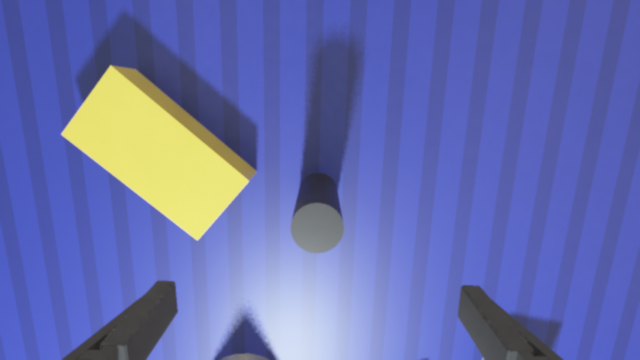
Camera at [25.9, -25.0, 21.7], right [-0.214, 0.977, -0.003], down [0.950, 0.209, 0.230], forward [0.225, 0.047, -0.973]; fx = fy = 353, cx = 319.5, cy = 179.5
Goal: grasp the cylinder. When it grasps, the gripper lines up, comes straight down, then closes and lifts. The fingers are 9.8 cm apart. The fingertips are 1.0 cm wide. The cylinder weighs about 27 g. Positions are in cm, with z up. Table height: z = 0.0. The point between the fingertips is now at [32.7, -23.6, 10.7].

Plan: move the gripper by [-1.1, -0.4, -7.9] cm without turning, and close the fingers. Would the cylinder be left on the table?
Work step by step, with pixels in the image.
Open fingertips: [228, 199] and [404, 202]
Their height above the table: 2.7 cm
Way in: clear.
The fingers overlap it by 3.7 cm from their tips.
Width at the pads: 2.3 cm
Once gripped, the pads press on it head-on.
Weight: about 27 g
Center of mass: [317, 207], 0.2 cm horizontally from the middle of where it's gripped
The pads can hold that.
Answer: No.

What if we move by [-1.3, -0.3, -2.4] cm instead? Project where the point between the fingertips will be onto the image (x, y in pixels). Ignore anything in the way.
[318, 235]

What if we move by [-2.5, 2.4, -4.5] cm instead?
[382, 206]
